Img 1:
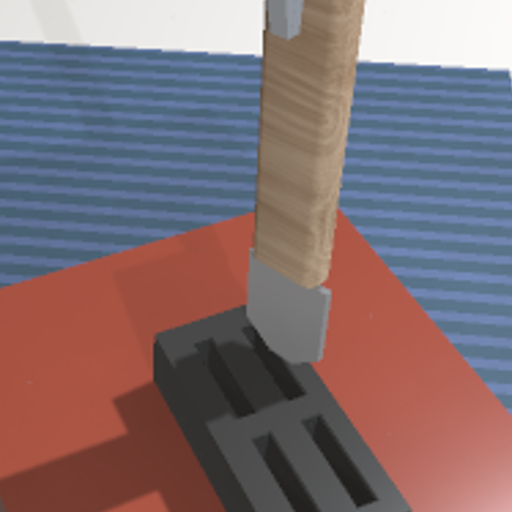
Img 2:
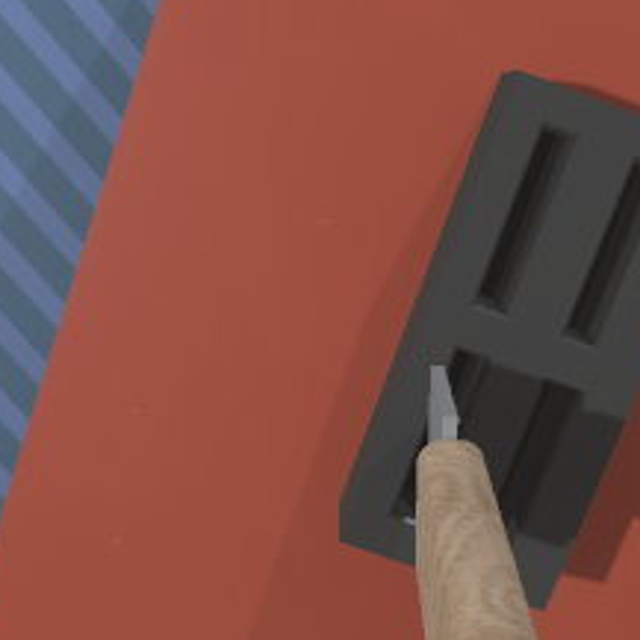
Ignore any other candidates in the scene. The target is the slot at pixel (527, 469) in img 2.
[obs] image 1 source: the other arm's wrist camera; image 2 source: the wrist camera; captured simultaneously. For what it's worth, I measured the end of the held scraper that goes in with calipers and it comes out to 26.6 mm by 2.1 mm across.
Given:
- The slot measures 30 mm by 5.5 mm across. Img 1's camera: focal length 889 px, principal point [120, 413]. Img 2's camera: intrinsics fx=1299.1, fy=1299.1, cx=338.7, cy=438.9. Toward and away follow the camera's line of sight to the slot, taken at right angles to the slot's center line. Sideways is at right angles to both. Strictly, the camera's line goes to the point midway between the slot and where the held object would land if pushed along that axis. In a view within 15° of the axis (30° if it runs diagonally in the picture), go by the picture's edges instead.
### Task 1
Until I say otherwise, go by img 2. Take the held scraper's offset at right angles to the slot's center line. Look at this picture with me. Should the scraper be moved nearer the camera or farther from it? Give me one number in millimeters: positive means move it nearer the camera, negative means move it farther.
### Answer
-13 mm
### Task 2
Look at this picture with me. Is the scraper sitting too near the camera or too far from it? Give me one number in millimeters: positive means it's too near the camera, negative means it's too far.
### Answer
+13 mm
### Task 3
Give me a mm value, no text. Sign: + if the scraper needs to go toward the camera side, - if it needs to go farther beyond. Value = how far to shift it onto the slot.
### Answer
-13
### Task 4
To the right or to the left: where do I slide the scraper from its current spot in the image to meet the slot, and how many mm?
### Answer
To the right, 12 mm
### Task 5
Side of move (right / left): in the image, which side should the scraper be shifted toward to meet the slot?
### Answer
Right
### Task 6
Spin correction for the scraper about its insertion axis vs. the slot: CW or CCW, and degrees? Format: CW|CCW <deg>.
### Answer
CW 20
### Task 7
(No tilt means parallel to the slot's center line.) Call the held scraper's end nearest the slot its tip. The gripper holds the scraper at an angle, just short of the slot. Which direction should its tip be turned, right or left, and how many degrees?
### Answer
Left, 2 degrees
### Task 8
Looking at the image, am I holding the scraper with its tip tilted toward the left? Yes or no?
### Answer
No
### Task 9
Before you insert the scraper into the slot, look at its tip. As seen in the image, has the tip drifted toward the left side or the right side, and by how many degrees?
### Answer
The right side, 2 degrees
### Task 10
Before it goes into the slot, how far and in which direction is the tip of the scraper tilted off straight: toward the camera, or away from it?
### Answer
5° toward the camera
